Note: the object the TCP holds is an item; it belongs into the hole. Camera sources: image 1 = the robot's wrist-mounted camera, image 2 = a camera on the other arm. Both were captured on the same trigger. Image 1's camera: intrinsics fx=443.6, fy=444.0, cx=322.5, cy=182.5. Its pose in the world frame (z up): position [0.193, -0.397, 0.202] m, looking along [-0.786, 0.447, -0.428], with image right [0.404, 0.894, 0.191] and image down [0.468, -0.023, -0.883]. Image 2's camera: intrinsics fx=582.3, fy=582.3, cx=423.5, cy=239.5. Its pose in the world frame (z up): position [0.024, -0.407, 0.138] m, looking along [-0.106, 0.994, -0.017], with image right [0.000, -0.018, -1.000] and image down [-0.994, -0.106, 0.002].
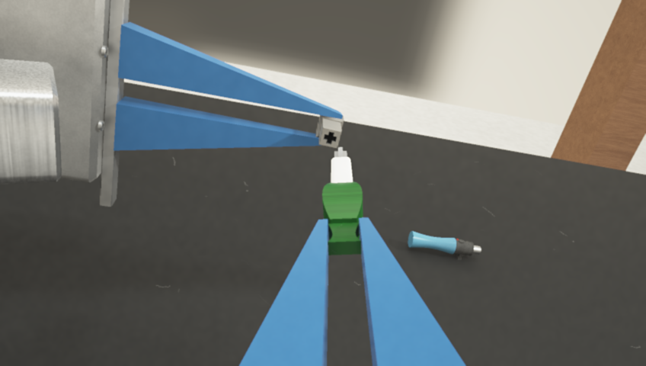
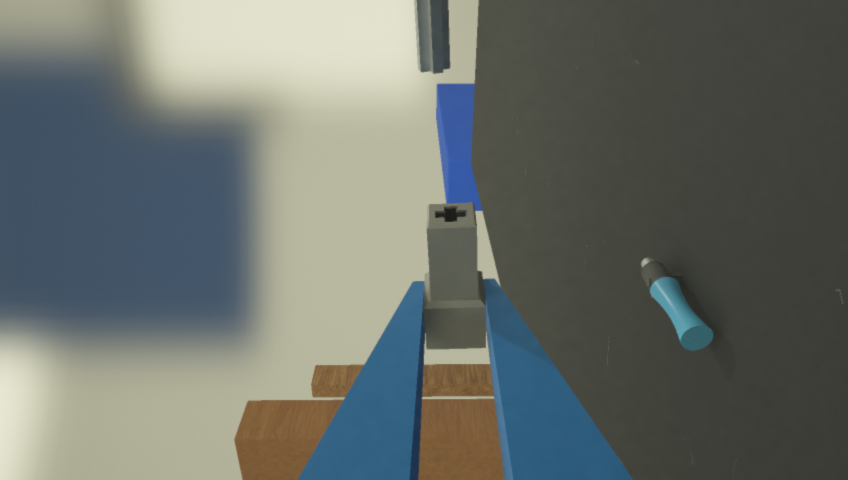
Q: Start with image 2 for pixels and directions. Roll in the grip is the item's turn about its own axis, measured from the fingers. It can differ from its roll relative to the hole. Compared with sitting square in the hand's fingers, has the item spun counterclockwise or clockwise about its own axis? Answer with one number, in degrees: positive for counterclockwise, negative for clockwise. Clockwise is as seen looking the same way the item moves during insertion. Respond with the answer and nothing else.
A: 0
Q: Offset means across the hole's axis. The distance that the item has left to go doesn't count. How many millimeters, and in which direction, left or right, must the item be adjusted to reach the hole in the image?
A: 1.9 mm, right
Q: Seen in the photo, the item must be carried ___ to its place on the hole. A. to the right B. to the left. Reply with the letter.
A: A
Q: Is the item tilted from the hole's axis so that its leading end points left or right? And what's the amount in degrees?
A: 0°
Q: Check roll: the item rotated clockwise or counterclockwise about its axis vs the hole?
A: counterclockwise
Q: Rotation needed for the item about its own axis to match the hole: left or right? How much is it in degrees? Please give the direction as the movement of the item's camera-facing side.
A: 16° left
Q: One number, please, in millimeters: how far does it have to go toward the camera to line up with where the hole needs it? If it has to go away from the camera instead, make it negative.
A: +3.7 mm
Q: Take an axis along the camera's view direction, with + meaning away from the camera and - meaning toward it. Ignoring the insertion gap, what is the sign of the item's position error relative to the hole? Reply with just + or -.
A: +
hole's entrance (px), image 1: (330, 138)
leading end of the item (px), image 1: (340, 153)
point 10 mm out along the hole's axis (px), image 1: (330, 144)
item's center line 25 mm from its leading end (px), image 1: (341, 173)
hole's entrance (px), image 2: (451, 213)
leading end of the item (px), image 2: (434, 69)
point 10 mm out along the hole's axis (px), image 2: (449, 164)
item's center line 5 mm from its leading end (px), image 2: (432, 39)
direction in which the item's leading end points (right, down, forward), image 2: [0.05, 0.84, 0.54]
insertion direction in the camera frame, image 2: [0.06, 0.85, 0.52]
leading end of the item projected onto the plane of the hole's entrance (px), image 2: (440, 204)
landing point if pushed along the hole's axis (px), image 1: (338, 135)
